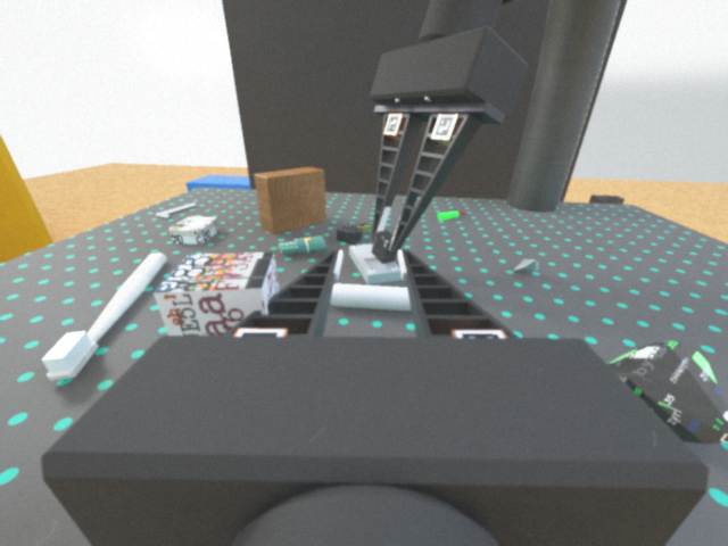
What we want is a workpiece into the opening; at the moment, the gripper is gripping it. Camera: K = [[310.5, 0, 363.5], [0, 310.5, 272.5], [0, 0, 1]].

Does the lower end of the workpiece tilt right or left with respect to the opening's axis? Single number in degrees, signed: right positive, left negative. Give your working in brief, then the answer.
Lower end at (382, 257)
20 mm back along its center line: (386, 238)
If it were straight, that would be at (383, 236)
The difference has a component of 3.2 px right
At about 1.17 px/mm, that's 3.2 / 1.17 = 2.7 mm
Its top leans asin(2.7 / 20) = 8° that way, so its lower end points left
Final answer: -8
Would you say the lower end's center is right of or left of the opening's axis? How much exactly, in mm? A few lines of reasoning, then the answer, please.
Lower end at (382, 257), opening at (375, 262)
Gap along the axis ≈ 3.8 mm
Pushed straight in, it lands at (382, 261)
Its miss has a component of 7.5 px right
Scale that way ≈ 1.13 px/mm
Offset = 7.5 / 1.13 = 6.6 mm
Final answer: right, 6.6 mm
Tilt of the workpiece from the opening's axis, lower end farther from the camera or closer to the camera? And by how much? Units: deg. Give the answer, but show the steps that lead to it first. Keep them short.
If it were straight, the workpiece would be seen about 65° from end-on
It's seen about 57° from end-on
Its top leans 65 - 57 = 8° closer to the camera, so its lower end points farther from the camera
Final answer: farther, 8 degrees
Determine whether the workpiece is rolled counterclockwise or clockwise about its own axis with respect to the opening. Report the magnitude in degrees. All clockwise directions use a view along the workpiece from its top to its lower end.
counterclockwise, 14 degrees
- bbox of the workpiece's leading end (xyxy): [371, 251, 393, 264]
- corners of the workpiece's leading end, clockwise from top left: (371, 253), (383, 251), (393, 261), (382, 264)
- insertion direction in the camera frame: [-0.01, 0.88, 0.47]
